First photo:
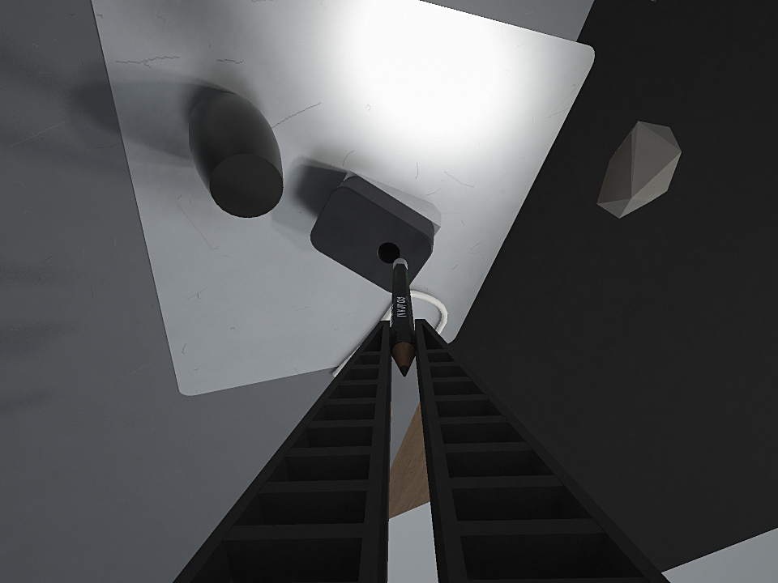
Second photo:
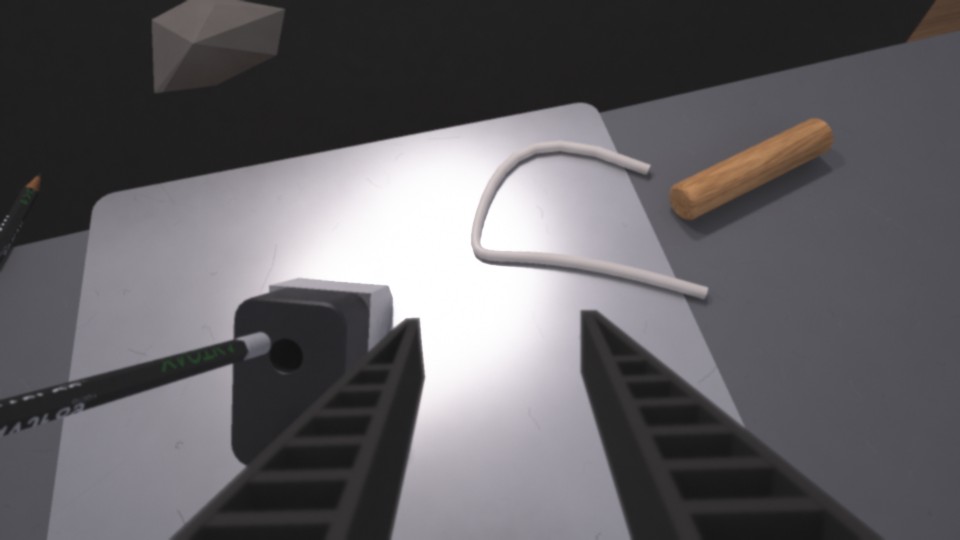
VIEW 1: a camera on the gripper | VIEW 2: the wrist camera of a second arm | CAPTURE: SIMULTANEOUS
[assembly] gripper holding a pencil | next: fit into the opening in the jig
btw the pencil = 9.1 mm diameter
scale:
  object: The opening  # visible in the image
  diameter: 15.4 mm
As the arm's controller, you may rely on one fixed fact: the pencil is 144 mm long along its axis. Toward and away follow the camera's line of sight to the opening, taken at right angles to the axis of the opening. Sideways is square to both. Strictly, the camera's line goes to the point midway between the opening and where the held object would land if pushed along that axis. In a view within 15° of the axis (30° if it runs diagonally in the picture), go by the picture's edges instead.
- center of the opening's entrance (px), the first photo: [388, 253]
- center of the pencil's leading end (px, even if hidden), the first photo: [400, 264]
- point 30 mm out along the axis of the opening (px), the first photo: [382, 270]
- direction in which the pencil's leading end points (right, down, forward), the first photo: [0.02, -0.29, 0.96]
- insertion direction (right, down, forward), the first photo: [0.13, -0.46, 0.88]
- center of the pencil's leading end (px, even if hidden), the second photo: [262, 342]
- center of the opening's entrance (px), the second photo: [285, 356]
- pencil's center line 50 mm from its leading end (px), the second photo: [165, 370]
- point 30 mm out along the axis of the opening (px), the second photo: [253, 374]
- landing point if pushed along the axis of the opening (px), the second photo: [278, 335]
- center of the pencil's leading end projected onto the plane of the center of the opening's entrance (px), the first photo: [402, 255]
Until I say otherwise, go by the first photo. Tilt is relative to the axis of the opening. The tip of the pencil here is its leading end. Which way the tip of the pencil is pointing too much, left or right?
It points too much to the left.
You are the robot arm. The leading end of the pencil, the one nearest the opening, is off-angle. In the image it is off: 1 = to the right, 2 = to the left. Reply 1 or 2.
2
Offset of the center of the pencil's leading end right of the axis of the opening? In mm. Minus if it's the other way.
+10
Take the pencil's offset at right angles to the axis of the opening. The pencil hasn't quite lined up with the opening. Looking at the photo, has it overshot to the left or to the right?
It has overshot to the right.
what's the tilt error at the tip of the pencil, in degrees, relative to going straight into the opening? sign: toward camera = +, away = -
-12°
